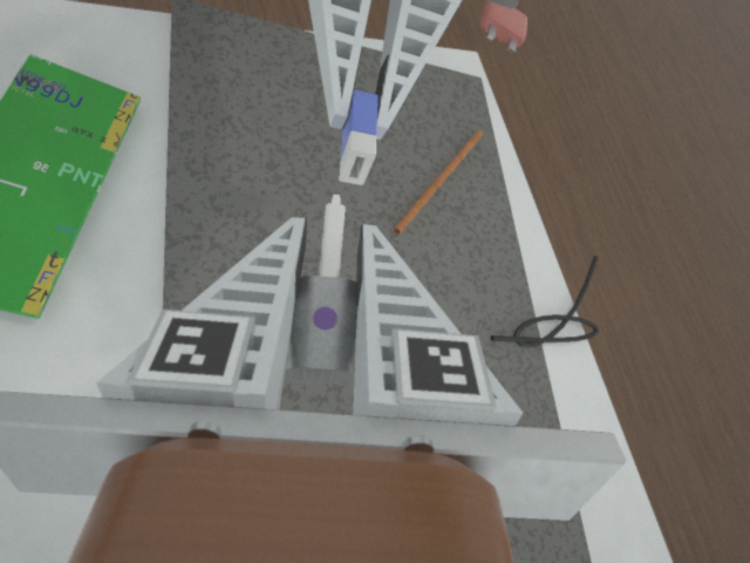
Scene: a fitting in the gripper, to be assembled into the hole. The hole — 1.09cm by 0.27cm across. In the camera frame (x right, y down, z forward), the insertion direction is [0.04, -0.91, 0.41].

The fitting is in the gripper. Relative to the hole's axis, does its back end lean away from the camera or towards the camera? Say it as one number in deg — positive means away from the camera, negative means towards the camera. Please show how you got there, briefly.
If it were straight, the fitting would be seen about 57° from end-on
It's seen about 58° from end-on
Its back end leans 58 - 57 = 1° away from the camera, so its leading end points towards the camera
Answer: 1
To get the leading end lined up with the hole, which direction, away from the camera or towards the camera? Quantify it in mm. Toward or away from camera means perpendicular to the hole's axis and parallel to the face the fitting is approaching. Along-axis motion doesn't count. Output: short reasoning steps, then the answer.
Leading end at (336, 201), hole at (356, 168)
Gap along the axis ≈ 9.6 mm
Pushed straight in, it lands at (338, 175)
Its miss has a component of 9.0 px away from the camera
Scale that way ≈ 1.93 px/mm
Offset = 9.0 / 1.93 = 4.7 mm
Answer: 4.7 mm towards
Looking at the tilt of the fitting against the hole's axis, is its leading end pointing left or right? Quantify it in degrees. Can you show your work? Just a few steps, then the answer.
Leading end at (336, 201)
50 mm back along its center line: (321, 362)
If it were straight, that would be at (323, 362)
The difference has a component of 2.6 px left
At about 3.79 px/mm, that's 2.6 / 3.79 = 0.7 mm
Its back end leans asin(0.7 / 50) = 1° that way, so its leading end points right
Answer: 1 deg right
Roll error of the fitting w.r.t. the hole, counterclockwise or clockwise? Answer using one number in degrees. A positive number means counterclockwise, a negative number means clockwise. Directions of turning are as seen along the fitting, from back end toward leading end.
8
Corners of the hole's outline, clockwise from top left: (356, 156), (365, 158), (356, 179), (348, 177)
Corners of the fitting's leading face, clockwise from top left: (333, 194), (339, 195), (338, 208), (332, 207)
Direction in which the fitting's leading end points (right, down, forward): [0.05, -0.91, 0.40]
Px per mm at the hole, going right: 3.2
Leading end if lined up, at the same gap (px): (355, 194)
